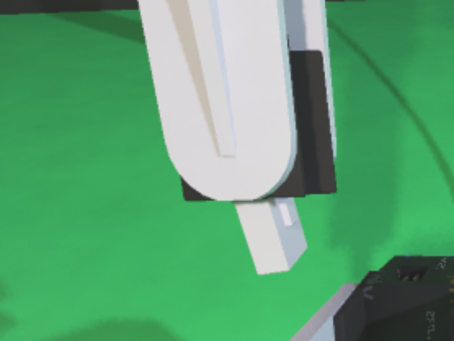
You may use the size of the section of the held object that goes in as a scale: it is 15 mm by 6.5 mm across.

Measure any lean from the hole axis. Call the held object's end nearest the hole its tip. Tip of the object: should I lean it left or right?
Left.

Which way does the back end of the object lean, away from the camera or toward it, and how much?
Toward the camera, 7 degrees.

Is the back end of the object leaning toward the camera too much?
Yes

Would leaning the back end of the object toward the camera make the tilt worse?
Yes

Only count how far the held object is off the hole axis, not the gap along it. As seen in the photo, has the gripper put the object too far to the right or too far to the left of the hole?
It has put it too far to the left.

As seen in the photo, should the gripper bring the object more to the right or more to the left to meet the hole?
It should bring it more to the right.

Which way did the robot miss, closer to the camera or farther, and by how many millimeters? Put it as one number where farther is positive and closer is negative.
+8.6 mm

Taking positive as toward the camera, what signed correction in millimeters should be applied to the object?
+8.6 mm

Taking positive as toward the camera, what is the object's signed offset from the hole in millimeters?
-8.6 mm
